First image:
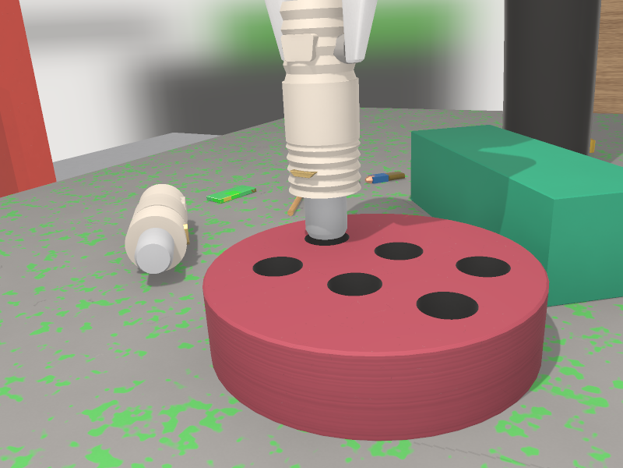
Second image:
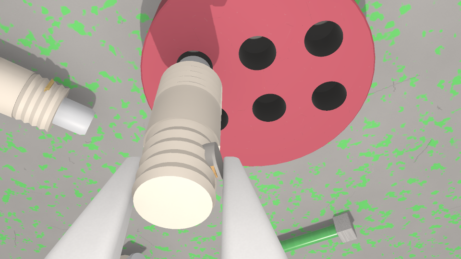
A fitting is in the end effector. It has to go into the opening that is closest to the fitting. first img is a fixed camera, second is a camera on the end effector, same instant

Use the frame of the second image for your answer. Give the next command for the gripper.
It's lined up and straight, so slide it straight in.
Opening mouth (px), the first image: (326, 237)
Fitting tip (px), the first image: (326, 233)
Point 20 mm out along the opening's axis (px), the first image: (325, 197)
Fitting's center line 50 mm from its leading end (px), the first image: (322, 127)
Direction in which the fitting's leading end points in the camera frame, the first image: [0.05, 0.94, 0.34]
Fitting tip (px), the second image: (194, 69)
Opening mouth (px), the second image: (194, 67)
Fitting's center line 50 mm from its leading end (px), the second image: (186, 120)
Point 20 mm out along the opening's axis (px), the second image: (191, 85)
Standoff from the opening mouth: 2 mm
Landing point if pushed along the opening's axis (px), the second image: (194, 67)
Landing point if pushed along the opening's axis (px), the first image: (326, 237)
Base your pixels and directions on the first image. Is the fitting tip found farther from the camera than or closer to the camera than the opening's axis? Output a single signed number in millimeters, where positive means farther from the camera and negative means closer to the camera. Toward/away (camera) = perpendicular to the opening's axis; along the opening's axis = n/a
0
